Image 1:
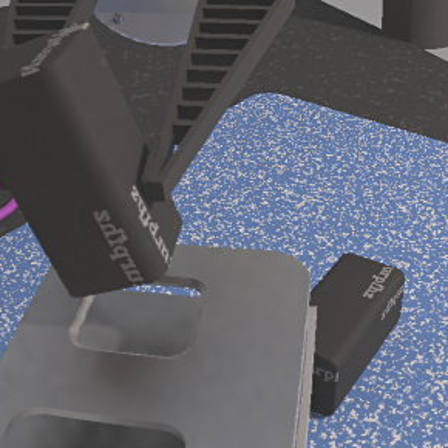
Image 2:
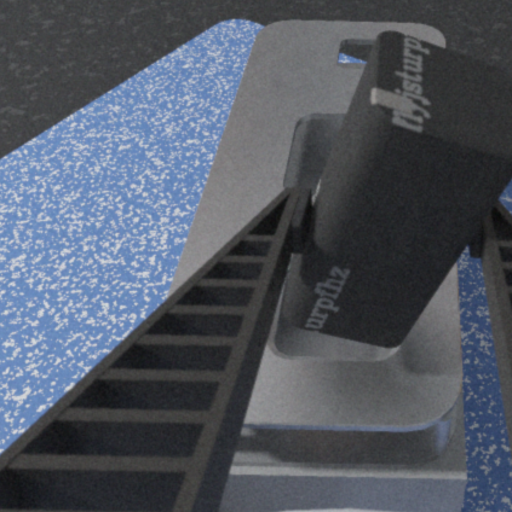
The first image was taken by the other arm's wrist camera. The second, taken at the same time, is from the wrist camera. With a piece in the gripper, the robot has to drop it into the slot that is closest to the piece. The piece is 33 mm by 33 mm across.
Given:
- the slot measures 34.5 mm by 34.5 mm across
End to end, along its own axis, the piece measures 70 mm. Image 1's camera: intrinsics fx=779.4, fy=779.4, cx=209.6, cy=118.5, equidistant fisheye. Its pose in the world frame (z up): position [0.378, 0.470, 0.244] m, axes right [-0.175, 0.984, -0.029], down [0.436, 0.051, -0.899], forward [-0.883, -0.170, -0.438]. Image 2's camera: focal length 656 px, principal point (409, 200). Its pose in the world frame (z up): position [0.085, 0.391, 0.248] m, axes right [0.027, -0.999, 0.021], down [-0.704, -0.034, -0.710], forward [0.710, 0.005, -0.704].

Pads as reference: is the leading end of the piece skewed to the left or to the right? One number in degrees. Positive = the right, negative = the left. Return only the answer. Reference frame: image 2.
-20
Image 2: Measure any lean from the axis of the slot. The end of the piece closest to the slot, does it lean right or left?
It leans left.
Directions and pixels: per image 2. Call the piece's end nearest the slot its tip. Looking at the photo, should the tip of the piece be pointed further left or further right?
It should be pointed further right.
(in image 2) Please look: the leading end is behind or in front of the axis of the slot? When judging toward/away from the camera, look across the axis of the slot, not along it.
In front
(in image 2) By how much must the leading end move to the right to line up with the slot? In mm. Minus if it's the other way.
-3.1
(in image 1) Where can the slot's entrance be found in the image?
(139, 311)
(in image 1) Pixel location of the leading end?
(127, 258)
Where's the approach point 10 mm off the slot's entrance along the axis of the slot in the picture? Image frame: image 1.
(137, 286)
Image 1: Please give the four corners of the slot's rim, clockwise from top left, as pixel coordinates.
(101, 273), (204, 282), (184, 355), (70, 342)
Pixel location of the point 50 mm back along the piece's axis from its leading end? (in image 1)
(54, 118)
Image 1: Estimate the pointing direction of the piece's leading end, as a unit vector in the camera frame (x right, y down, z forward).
[0.37, 0.85, 0.38]
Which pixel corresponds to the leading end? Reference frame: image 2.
(347, 289)
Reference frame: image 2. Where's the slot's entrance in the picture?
(338, 303)
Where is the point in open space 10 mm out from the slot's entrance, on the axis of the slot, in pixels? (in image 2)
(336, 282)
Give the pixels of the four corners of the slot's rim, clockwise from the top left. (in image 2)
(288, 258), (397, 260), (394, 355), (270, 352)
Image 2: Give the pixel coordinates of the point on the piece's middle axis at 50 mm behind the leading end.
(415, 158)
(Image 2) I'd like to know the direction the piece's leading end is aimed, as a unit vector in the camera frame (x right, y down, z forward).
[-0.36, 0.67, 0.64]
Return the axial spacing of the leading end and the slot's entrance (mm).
15.7 mm
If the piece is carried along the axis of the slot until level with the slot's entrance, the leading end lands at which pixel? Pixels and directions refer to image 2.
(350, 322)
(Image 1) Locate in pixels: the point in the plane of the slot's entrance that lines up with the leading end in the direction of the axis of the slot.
(132, 297)
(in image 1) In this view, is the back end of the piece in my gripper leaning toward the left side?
Yes
